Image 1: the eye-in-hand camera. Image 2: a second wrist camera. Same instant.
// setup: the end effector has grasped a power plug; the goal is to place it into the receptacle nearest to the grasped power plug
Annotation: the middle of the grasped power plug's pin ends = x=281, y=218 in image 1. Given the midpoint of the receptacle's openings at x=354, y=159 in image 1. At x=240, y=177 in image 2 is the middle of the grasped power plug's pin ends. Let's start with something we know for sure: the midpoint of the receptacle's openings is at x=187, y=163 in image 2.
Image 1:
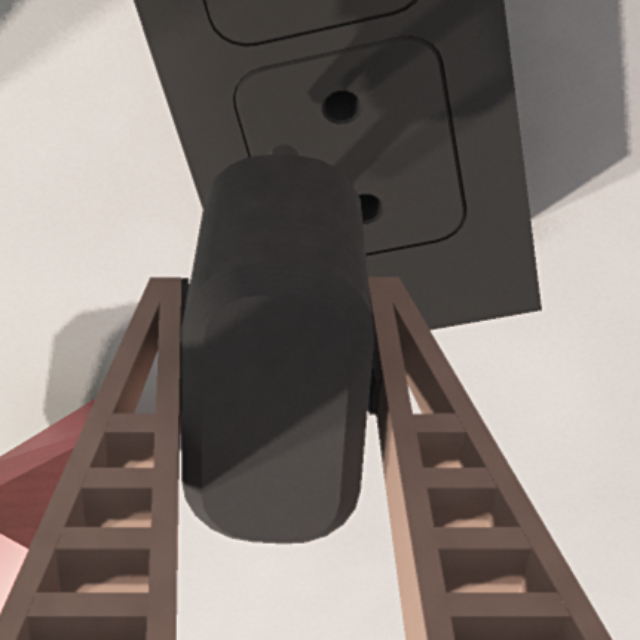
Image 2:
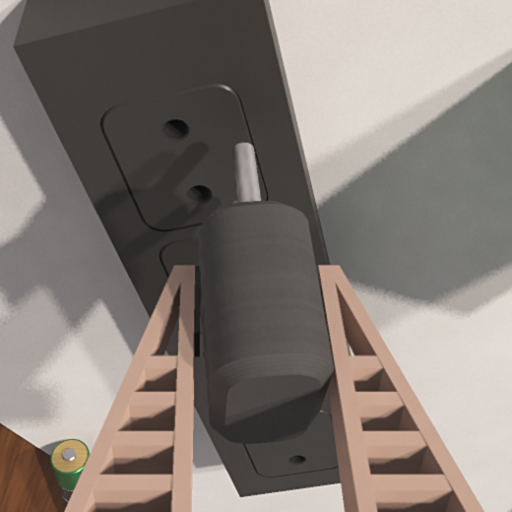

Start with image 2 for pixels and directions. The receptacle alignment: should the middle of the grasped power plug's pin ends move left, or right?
left
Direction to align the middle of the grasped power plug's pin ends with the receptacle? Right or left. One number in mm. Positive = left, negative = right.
11
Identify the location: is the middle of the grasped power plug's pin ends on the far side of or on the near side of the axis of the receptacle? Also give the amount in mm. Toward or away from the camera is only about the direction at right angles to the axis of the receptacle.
near side, 4 mm
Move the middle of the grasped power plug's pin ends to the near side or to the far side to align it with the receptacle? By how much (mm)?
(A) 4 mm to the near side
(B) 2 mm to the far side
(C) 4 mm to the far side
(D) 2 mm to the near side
C
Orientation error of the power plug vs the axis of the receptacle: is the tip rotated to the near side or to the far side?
near side
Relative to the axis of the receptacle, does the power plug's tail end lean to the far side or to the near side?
far side
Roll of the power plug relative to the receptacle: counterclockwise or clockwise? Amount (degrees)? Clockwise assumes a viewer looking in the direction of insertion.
clockwise, 15°
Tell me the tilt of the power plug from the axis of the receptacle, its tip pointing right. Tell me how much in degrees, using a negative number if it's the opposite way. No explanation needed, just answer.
-3
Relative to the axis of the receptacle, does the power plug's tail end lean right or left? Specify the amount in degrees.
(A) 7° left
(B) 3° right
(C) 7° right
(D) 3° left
B
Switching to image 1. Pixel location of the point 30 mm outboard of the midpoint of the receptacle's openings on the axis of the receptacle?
x=373, y=292
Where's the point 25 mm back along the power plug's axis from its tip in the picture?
x=278, y=304
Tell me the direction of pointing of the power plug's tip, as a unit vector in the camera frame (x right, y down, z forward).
[0.08, -0.44, 0.90]
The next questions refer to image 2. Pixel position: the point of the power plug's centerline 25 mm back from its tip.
x=253, y=281
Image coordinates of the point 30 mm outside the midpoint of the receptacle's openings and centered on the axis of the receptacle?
x=187, y=263
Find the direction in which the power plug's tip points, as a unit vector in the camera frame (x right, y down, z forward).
[-0.08, -0.83, 0.56]
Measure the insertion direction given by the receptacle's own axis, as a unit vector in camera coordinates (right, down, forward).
[-0.02, -0.70, 0.71]
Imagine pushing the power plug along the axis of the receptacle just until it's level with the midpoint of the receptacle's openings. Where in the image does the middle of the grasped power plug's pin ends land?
x=238, y=149
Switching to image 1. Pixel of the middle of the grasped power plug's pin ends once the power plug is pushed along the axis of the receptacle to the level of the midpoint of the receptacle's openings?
x=279, y=180
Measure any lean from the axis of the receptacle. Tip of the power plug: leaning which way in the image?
Right
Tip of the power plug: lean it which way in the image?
Left
